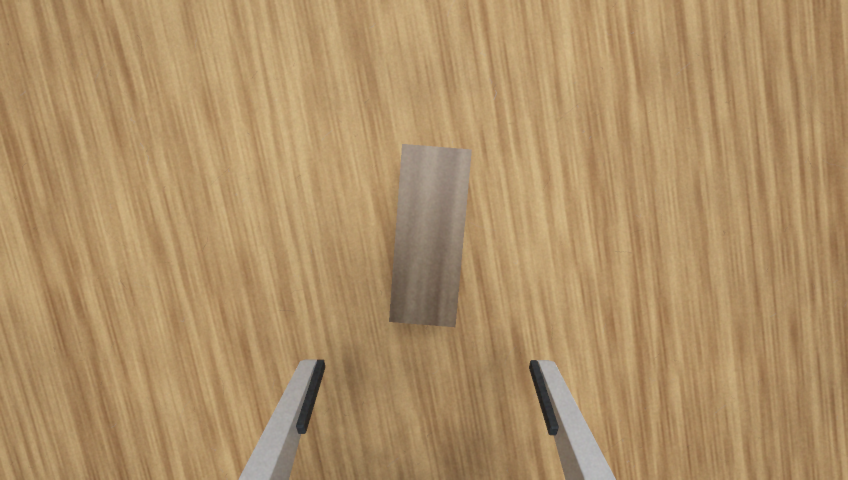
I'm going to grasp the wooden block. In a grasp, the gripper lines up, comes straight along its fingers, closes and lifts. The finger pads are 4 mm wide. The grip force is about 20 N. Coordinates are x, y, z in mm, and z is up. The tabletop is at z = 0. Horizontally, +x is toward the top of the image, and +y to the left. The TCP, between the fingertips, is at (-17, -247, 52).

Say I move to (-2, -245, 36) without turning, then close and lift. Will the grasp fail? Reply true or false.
false

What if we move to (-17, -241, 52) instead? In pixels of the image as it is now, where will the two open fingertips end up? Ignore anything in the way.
(308, 362) and (512, 363)

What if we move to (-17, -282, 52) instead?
(423, 362) and (628, 363)
